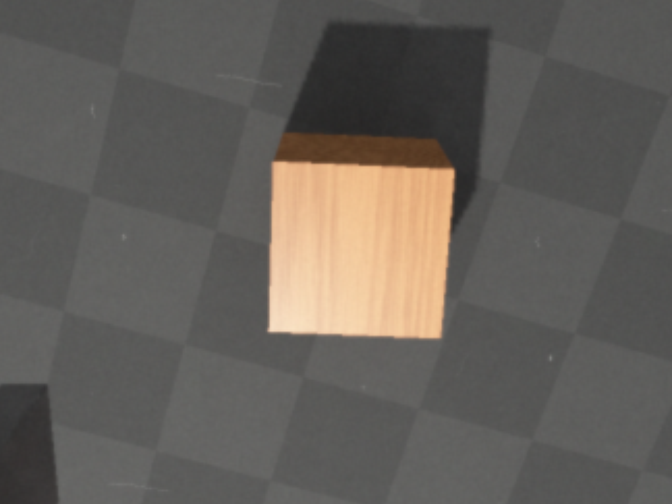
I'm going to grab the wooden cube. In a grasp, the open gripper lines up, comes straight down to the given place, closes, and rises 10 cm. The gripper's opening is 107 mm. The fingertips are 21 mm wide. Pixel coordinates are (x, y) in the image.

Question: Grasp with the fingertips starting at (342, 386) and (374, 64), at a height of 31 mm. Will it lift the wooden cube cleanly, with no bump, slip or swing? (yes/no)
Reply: yes
